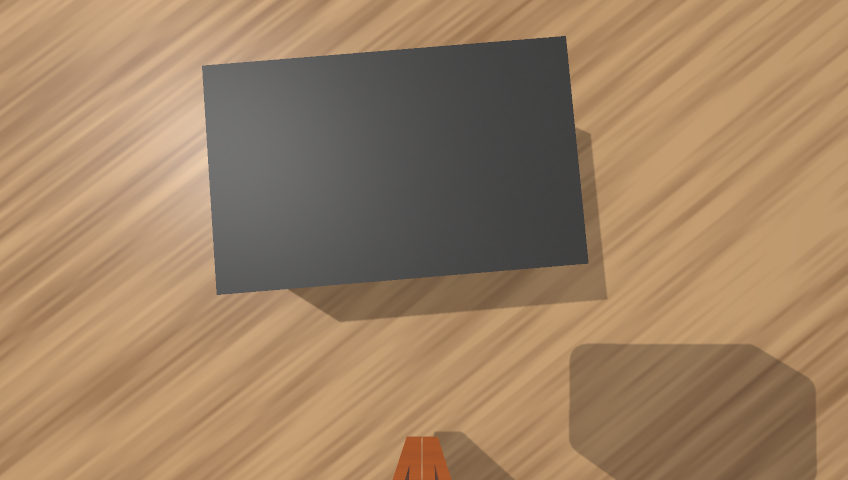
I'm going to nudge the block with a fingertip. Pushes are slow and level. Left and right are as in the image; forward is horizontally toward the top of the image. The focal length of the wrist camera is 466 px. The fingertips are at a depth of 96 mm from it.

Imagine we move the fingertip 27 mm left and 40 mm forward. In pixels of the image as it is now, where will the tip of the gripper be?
[292, 251]

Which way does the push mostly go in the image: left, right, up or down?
up

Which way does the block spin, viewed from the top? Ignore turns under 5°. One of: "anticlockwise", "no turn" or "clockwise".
clockwise

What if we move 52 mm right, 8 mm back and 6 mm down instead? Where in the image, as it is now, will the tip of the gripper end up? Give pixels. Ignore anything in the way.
[658, 471]
